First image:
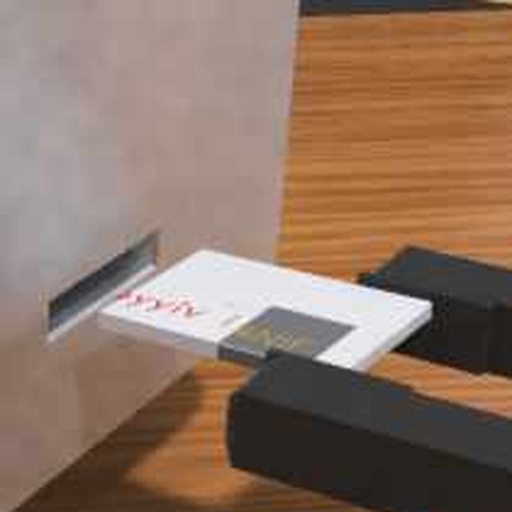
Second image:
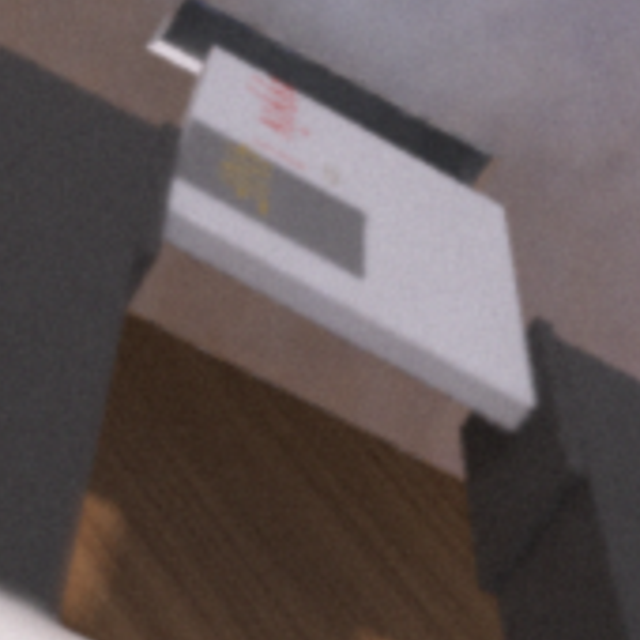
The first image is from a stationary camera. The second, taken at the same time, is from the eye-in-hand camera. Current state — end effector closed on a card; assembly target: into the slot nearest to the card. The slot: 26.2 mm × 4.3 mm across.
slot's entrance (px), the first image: [105, 283]
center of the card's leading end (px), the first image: [151, 286]
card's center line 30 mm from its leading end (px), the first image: [371, 341]
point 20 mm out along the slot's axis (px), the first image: [250, 322]
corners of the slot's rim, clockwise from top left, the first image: [51, 304], [156, 234], [155, 265], [50, 337]
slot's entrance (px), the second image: [327, 102]
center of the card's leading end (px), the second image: [352, 138]
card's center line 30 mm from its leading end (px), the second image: [342, 304]
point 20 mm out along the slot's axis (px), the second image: [328, 215]
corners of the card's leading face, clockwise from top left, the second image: [214, 45], [503, 206], [487, 230], [200, 69]
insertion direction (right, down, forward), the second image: [0.01, -0.33, 0.94]
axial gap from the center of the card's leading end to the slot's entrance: 0.55 cm
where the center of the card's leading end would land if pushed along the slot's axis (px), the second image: [351, 110]
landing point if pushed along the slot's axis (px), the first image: [113, 276]

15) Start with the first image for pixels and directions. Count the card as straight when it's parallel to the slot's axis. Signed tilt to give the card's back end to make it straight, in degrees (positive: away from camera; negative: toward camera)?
+4°

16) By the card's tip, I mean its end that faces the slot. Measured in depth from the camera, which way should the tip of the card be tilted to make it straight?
Toward the camera

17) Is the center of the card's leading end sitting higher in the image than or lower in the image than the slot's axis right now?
higher

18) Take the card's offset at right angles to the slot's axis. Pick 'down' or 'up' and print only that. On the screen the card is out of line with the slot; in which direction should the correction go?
down

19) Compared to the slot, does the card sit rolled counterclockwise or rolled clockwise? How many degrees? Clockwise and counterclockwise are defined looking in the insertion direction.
0°

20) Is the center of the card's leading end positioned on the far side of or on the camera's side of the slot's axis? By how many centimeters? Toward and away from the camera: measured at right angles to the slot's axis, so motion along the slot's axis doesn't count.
far side, 0.15 cm

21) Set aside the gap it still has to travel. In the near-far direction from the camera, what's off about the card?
It's too far from the camera.

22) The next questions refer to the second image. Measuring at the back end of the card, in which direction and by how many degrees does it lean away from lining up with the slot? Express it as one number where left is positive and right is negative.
+2°

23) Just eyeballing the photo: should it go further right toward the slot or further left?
It should go further left.
